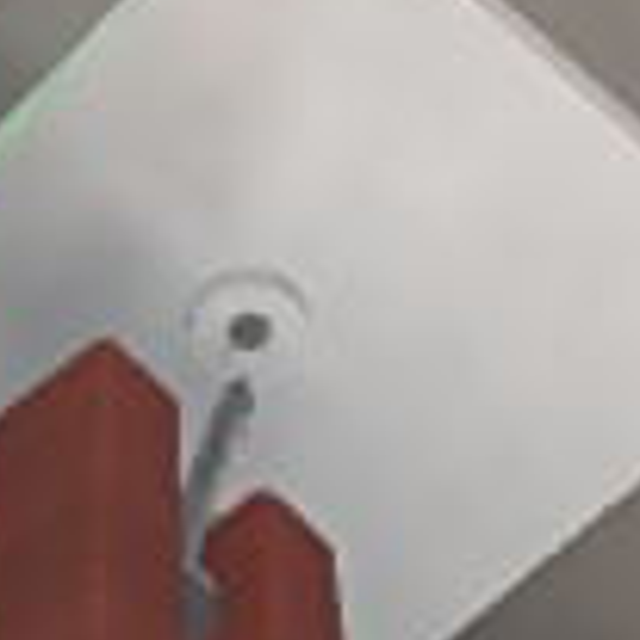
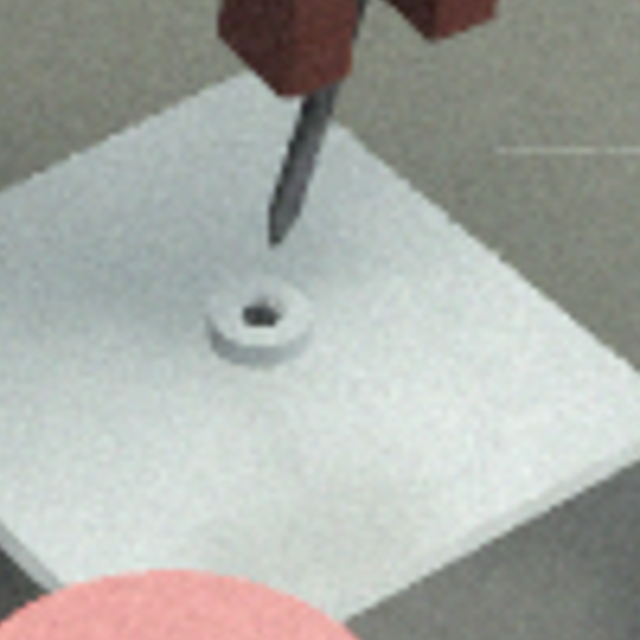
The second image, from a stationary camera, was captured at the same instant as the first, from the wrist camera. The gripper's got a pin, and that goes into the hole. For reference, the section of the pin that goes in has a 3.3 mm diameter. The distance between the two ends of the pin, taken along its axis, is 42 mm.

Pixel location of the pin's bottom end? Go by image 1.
(243, 378)

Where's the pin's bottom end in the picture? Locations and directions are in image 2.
(272, 248)

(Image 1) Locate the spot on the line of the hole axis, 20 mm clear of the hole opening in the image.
(260, 469)

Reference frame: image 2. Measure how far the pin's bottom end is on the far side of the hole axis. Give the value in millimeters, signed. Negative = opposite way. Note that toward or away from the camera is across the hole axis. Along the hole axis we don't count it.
0.8

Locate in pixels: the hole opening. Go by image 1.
(249, 336)

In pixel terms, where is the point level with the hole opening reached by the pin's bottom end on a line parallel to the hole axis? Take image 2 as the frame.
(269, 306)

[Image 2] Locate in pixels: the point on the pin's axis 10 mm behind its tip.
(297, 169)

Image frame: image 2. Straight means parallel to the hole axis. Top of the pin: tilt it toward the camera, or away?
Toward

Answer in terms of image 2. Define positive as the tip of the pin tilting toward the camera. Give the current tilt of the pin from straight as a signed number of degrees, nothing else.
8.5

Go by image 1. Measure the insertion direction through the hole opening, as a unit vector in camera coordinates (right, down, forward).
[-0.01, -0.42, 0.91]

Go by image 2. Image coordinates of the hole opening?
(259, 310)

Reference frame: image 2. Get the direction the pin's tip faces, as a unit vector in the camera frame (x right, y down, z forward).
[-0.17, 0.79, 0.60]

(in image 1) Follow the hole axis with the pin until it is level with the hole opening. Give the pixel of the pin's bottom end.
(239, 328)

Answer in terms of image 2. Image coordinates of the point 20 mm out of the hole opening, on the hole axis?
(268, 166)

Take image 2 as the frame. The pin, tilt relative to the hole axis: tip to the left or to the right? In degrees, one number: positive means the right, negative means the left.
-11.6

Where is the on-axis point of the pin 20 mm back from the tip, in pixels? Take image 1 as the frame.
(210, 476)
